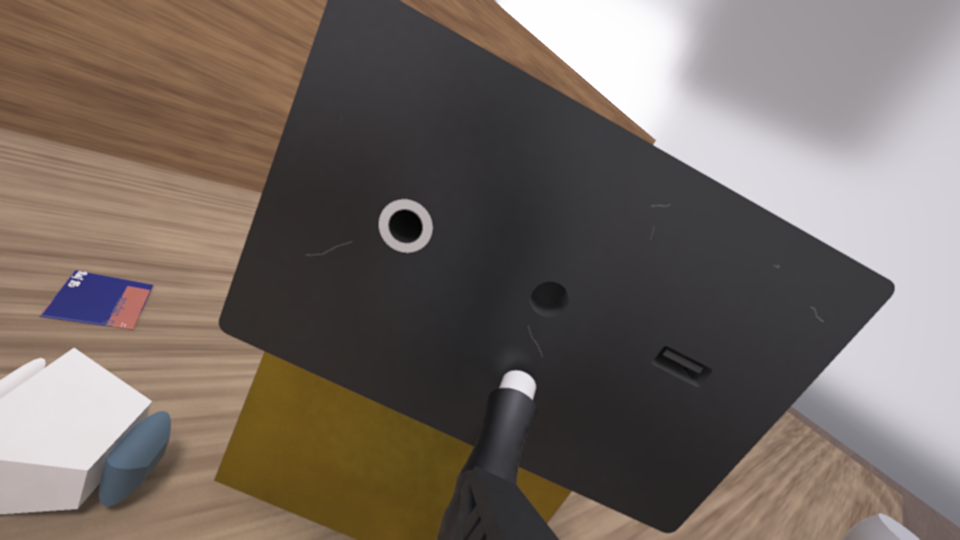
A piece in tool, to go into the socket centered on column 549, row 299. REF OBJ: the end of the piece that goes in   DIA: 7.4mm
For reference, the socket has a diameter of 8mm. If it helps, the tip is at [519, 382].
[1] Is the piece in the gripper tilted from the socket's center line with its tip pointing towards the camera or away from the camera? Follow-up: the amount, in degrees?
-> 10° towards
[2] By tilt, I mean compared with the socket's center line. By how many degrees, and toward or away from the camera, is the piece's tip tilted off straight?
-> 10 degrees, toward the camera.
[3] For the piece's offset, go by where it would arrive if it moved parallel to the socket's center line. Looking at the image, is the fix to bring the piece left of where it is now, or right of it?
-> The fix is to bring it right.
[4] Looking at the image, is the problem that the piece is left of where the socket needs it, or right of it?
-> It's left of it.
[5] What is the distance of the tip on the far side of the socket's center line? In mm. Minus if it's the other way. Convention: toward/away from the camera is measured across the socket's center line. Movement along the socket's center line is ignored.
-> 18
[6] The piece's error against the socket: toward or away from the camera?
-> Away
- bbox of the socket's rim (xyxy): [530, 281, 568, 316]
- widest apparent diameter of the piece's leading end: 34 px
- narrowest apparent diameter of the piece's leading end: 23 px
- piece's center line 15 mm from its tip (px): [501, 438]
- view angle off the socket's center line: 23°
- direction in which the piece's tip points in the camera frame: [0.30, -0.50, 0.81]
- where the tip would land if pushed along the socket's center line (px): [519, 379]
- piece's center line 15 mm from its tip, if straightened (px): [522, 428]
